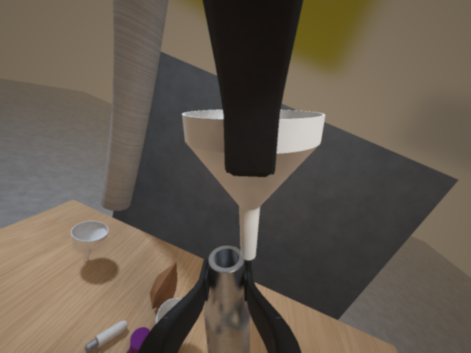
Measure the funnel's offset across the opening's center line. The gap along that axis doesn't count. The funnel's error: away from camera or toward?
Away from the camera.
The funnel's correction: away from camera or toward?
Toward the camera.
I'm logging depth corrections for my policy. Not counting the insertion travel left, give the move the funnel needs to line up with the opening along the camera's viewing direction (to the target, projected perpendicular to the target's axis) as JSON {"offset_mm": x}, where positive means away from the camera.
{"offset_mm": -2.2}
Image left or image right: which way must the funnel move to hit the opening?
Image left
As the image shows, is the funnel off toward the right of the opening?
Yes
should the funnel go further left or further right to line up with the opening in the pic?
further left
